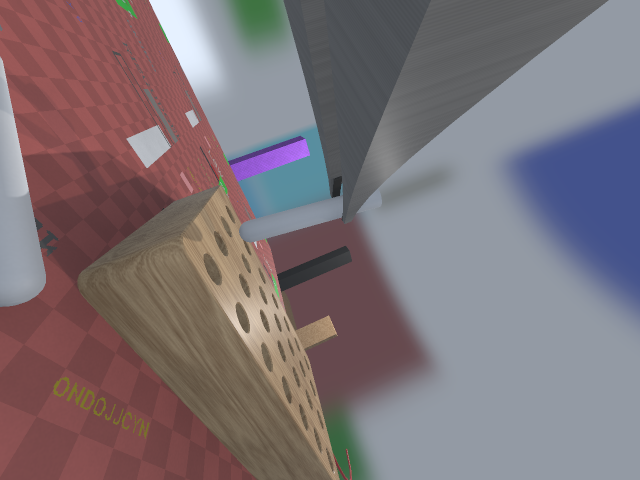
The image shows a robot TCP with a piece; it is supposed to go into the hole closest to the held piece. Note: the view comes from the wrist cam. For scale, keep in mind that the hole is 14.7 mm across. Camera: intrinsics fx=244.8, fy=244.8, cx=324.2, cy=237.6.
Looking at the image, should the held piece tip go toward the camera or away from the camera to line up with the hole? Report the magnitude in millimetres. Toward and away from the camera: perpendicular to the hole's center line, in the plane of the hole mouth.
3.8 mm away

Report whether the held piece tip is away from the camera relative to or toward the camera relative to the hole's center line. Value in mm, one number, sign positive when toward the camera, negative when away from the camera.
3.8

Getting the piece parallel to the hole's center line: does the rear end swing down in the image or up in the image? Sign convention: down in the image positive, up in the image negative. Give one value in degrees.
-6

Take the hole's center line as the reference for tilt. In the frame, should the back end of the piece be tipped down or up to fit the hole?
up

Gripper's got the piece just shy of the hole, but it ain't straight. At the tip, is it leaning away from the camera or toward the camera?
Away

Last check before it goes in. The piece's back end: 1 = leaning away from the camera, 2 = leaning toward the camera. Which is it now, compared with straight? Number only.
2
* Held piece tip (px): (240, 234)
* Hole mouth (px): (221, 243)
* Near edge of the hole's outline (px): (217, 244)
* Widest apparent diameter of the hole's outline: 27 px
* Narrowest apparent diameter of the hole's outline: 7 px
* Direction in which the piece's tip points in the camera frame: [-0.96, 0.27, -0.09]
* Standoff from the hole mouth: 11.5 mm
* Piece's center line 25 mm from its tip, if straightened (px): (284, 217)
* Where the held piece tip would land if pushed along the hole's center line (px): (218, 242)
